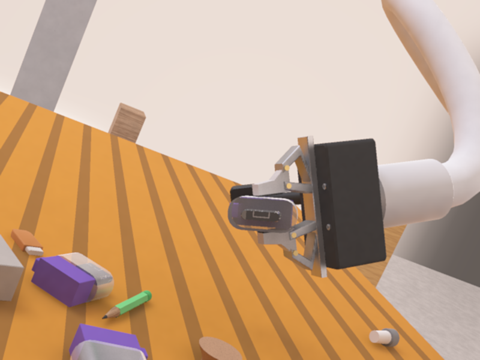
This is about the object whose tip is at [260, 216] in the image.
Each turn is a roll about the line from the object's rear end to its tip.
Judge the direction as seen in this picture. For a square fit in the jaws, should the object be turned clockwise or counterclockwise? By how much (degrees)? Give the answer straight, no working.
counterclockwise, 10 degrees

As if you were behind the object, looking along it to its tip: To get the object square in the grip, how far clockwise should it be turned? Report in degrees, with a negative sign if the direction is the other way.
10
